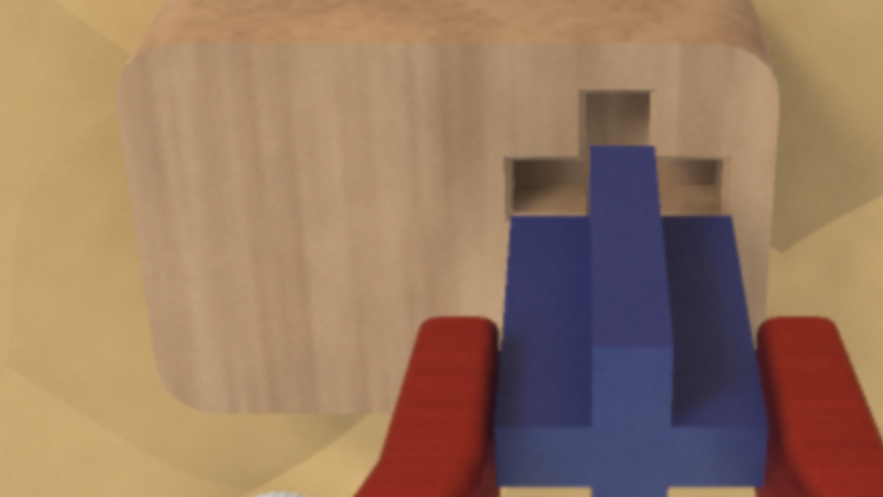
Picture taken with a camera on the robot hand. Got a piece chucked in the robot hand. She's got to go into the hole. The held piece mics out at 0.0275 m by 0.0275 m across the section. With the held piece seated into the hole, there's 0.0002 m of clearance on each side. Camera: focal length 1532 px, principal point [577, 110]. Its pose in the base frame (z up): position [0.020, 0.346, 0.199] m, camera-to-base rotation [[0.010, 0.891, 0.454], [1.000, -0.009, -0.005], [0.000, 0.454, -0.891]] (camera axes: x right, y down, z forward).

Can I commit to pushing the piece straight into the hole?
Yes. It's lined up and straight, so guide it straight in.
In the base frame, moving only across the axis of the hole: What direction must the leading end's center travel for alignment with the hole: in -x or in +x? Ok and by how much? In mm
-x, 0.1 mm
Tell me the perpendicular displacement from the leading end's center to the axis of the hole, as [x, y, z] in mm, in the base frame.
[-0.1, -0.2, 0.0]
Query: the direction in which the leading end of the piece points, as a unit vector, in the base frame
[-0.01, 0.00, -1.00]
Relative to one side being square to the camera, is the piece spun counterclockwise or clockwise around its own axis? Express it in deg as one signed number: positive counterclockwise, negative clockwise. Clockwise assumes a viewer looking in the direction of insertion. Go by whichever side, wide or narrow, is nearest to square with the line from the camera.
-3.0
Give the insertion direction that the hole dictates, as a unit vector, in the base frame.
[0.00, 0.00, -1.00]
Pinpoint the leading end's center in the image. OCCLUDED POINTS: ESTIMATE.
[620, 242]
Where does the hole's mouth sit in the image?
[617, 190]
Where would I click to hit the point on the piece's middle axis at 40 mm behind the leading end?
[630, 452]
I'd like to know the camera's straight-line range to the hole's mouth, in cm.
20.4 cm
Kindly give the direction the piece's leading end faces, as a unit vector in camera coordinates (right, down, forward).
[0.00, -0.46, 0.89]
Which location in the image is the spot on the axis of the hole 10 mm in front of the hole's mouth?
[618, 229]
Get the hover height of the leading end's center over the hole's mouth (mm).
12.8 mm
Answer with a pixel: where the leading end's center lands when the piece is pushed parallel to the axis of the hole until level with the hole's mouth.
[618, 191]
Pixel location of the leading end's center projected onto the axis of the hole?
[619, 241]
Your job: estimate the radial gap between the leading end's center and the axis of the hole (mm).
0.2 mm
